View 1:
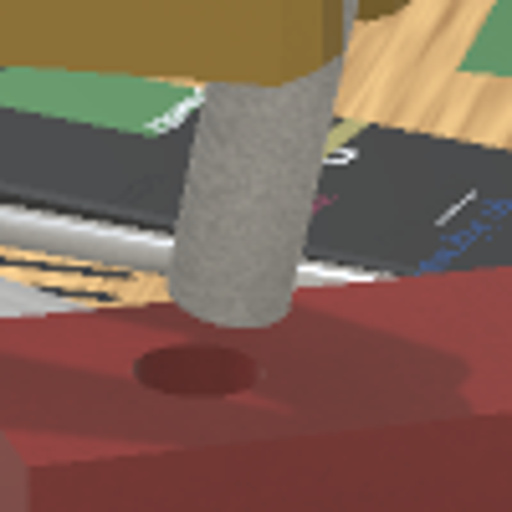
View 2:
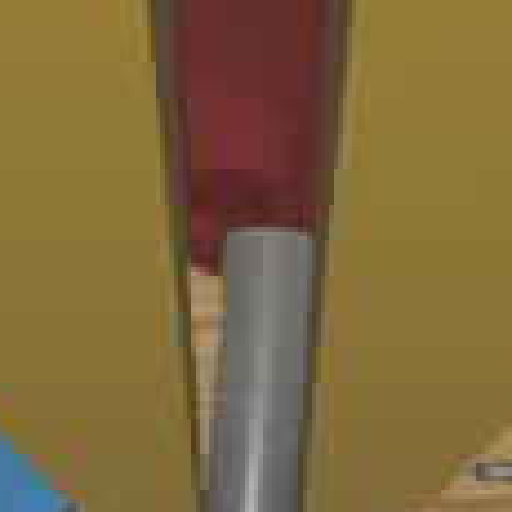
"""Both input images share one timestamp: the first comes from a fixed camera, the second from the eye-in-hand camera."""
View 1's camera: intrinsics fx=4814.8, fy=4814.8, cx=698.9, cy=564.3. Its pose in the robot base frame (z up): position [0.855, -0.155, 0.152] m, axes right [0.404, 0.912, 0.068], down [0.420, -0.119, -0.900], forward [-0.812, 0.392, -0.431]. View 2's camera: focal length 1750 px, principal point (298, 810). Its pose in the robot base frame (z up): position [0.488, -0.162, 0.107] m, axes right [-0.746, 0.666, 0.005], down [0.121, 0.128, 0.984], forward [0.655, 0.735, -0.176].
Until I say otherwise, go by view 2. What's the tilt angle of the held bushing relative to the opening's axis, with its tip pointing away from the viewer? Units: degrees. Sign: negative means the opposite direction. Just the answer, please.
-12
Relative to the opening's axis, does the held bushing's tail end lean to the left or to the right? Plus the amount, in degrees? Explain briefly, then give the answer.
Tip at (272, 241)
20 mm back along its center line: (253, 471)
If it were straight, that would be at (273, 459)
The difference has a component of 18.8 px to the left
At about 11.64 px/mm, that's 18.8 / 11.64 = 1.6 mm
Its tail end leans asin(1.6 / 20) = 5° that way, so its tip points to the right
Answer: Left, 5°
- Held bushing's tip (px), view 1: (227, 292)
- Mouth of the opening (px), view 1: (197, 370)
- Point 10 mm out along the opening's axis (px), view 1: (201, 226)
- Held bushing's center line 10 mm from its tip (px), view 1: (256, 161)
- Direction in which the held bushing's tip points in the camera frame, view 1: [-0.23, 0.80, 0.55]
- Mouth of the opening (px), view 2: (229, 195)
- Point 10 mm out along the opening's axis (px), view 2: (229, 302)
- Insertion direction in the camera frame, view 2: [0.00, -0.98, 0.18]
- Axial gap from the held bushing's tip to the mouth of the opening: 4.1 mm
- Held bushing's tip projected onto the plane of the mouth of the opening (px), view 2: (272, 197)
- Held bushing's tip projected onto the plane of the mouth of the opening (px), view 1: (226, 351)
